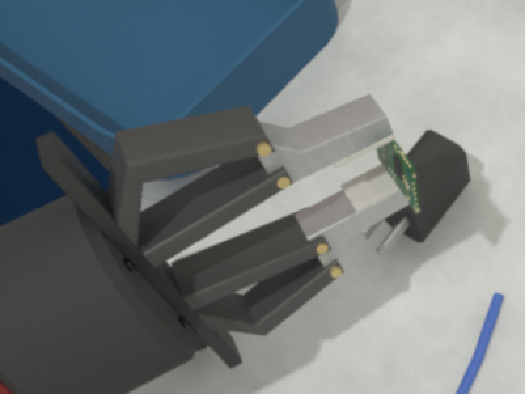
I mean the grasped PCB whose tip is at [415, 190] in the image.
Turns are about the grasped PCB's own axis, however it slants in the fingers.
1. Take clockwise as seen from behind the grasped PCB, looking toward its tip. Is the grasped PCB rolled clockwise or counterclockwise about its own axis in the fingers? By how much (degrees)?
Counterclockwise, 12 degrees
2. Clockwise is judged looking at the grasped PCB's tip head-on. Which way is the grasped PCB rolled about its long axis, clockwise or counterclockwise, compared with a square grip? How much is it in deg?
Clockwise, 12 degrees
